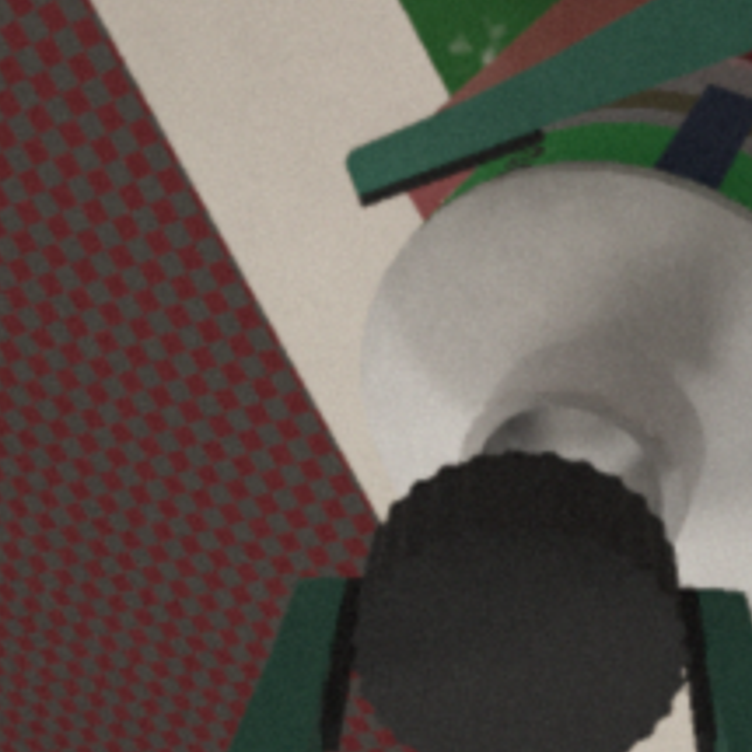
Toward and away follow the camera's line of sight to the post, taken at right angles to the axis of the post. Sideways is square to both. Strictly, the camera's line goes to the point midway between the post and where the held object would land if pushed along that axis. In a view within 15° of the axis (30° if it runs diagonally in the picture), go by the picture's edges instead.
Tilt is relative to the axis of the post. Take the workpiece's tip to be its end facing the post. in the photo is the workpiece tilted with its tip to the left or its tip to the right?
left
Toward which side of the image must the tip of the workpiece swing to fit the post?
Right
